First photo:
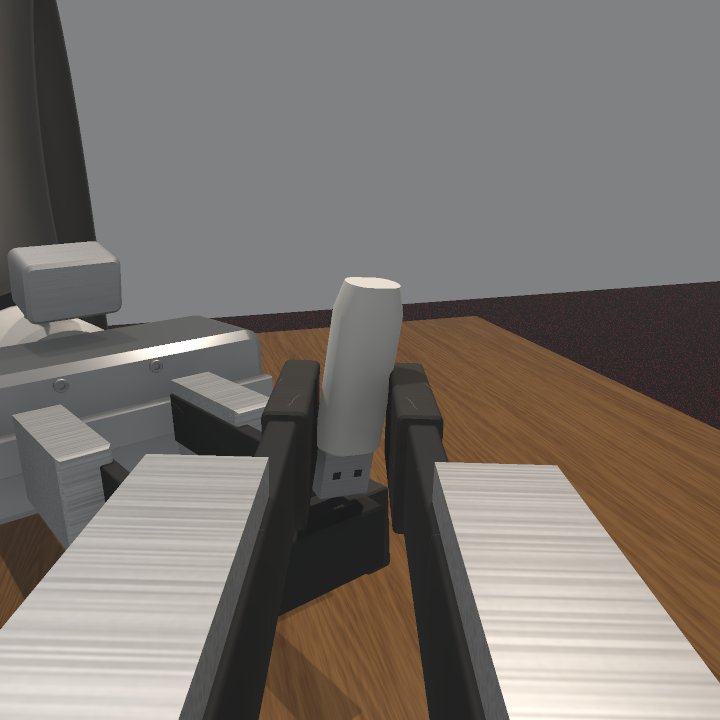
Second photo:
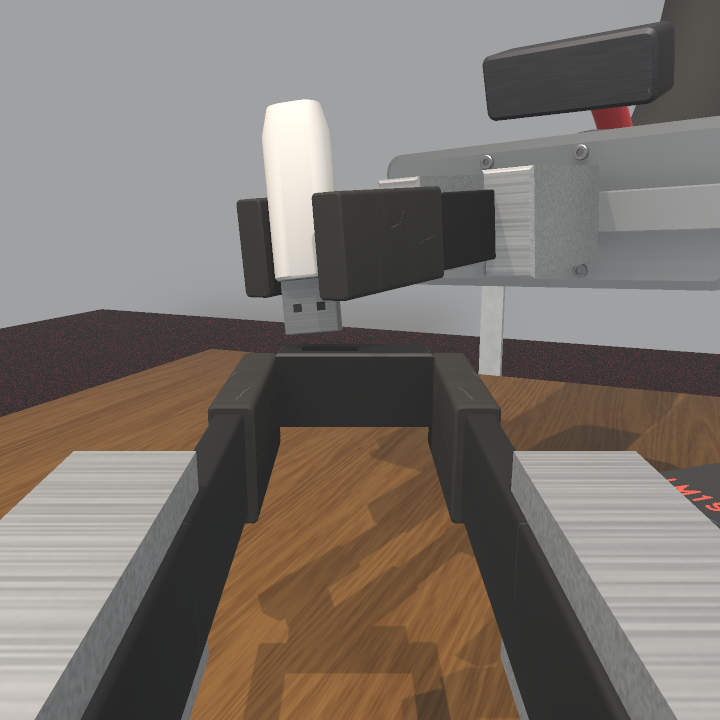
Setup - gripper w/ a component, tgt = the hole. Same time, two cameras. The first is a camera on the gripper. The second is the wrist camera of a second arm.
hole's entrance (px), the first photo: [325, 507]
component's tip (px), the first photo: [339, 491]
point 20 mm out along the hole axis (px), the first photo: [324, 426]
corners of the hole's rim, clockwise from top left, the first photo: [295, 512], [340, 494], [353, 503], [308, 521]
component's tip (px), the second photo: [314, 332]
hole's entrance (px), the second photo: [329, 349]
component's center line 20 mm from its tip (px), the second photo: [305, 241]
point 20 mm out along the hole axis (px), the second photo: [328, 257]
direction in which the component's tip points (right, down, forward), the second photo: [0.09, 0.99, 0.07]
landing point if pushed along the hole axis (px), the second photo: [314, 348]
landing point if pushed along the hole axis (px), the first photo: [339, 504]
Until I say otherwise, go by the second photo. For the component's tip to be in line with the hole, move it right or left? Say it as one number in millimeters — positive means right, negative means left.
3.3
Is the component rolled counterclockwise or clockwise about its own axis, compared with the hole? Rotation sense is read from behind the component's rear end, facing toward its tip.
clockwise
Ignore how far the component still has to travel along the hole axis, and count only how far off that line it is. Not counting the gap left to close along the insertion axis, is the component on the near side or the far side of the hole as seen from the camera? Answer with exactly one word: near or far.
far
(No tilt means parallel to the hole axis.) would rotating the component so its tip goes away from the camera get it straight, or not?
yes
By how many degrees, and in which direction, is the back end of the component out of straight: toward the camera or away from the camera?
7°, away from the camera
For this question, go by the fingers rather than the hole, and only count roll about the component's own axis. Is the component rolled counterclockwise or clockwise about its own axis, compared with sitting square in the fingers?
counterclockwise
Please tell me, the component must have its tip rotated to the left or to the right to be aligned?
To the left.
